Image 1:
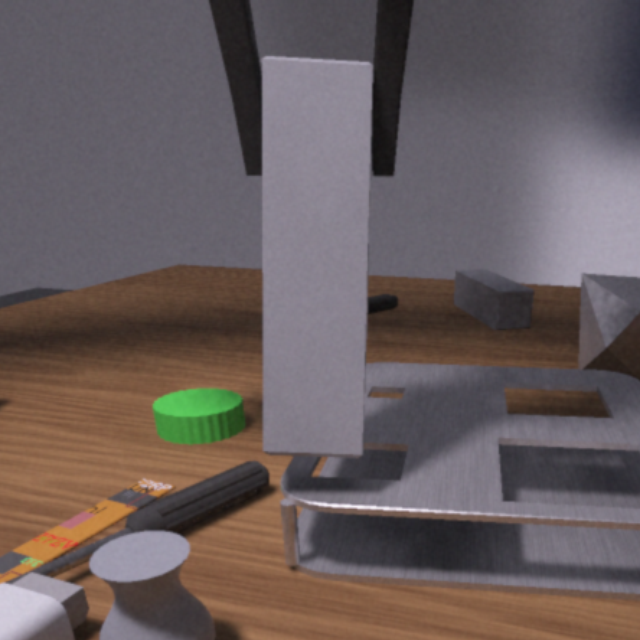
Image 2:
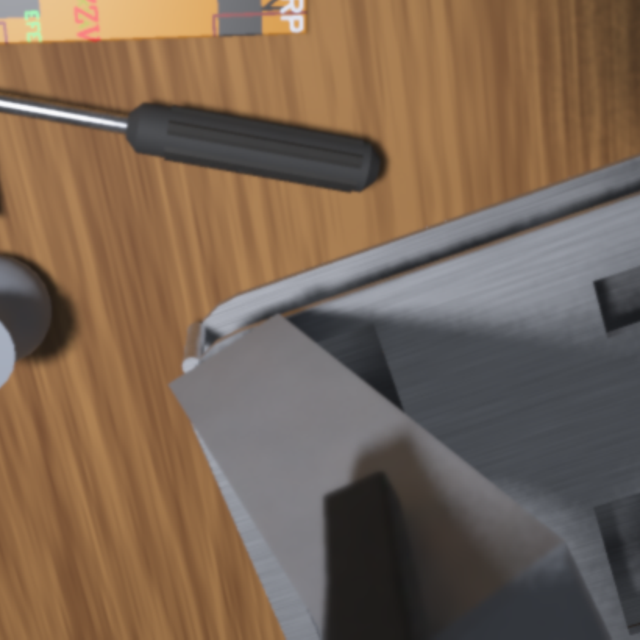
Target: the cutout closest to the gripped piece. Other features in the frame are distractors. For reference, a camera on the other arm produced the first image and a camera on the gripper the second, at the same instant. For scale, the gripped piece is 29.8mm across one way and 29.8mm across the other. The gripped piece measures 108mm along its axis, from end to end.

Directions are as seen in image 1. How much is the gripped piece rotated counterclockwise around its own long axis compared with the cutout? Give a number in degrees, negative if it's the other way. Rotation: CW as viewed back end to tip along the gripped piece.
8
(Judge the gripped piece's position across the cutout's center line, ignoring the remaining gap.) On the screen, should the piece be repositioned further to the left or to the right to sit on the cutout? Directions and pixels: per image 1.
It should be repositioned further to the right.
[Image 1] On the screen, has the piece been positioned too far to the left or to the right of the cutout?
It has been positioned too far to the left.
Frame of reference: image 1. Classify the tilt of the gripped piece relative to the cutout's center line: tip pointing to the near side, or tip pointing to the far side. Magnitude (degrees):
near side, 18°
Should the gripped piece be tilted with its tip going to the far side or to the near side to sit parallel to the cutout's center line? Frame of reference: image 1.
far side
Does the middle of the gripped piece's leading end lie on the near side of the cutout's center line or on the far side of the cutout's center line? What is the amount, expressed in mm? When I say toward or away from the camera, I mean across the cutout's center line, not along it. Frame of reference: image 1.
near side, 14 mm
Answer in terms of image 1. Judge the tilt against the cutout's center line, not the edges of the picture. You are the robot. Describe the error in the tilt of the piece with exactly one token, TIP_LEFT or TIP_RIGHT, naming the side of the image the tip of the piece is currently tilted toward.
TIP_LEFT
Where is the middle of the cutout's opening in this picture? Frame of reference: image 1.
(361, 459)
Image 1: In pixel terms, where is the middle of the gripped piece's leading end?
(316, 452)
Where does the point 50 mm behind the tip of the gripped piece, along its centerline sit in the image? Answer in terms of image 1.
(319, 290)
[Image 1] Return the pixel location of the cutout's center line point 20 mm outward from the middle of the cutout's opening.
(359, 404)
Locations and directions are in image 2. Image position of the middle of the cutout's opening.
(332, 398)
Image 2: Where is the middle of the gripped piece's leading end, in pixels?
(252, 397)
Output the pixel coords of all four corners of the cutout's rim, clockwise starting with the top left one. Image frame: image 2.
(251, 364), (373, 323), (411, 431), (293, 469)
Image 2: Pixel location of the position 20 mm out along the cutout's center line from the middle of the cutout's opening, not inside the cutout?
(340, 440)
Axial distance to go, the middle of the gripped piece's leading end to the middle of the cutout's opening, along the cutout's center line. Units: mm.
9 mm
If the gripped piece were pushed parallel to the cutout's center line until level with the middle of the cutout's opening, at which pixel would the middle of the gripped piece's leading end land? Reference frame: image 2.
(252, 379)
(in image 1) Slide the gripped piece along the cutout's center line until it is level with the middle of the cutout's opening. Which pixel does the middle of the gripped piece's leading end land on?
(318, 478)
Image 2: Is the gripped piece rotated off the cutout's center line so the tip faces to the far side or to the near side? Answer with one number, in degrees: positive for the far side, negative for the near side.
4
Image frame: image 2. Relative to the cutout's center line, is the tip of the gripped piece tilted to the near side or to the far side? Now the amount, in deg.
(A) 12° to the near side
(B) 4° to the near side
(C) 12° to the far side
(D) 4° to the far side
D
